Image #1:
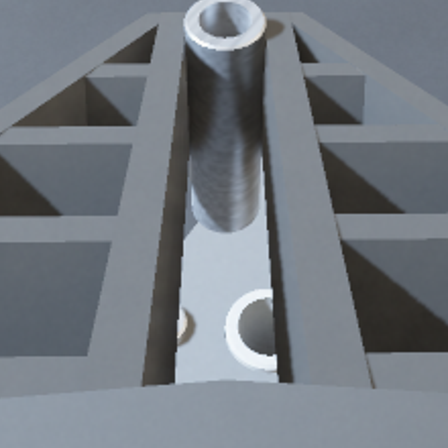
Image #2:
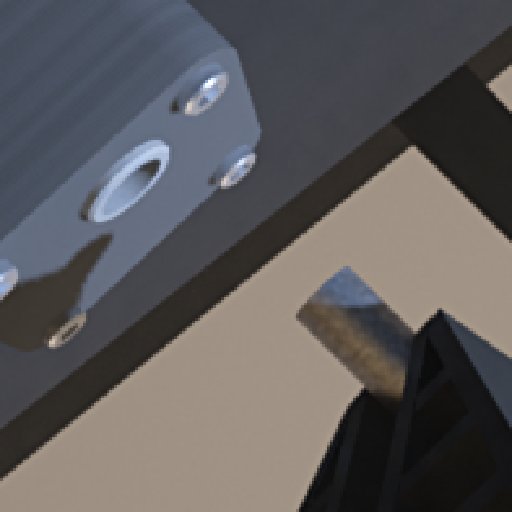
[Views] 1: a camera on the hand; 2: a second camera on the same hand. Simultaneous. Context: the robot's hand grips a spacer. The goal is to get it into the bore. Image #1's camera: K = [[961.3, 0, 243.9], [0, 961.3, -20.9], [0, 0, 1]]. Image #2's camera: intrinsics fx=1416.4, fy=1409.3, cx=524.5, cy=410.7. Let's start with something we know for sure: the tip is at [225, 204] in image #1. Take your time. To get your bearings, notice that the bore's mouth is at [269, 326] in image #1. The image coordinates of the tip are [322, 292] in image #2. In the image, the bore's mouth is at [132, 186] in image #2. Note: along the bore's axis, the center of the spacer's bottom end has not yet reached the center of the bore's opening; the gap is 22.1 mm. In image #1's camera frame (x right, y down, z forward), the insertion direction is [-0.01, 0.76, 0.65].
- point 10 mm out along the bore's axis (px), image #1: [271, 283]
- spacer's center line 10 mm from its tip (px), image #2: [388, 358]
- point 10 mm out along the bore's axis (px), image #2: [199, 253]
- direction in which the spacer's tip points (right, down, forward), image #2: [-0.71, -0.71, -0.03]
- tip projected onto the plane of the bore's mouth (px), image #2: [174, 145]
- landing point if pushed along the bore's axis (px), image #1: [226, 305]
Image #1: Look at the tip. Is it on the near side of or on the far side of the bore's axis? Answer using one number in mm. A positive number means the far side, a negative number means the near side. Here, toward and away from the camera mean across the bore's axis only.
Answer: 2.8
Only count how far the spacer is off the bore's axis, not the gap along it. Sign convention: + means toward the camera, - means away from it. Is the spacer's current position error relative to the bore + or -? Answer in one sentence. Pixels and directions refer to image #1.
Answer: The error is -.
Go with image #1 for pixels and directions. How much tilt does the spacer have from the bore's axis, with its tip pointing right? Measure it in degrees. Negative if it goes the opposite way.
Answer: 0.0
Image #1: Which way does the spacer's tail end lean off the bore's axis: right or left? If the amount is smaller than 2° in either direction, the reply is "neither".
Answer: neither
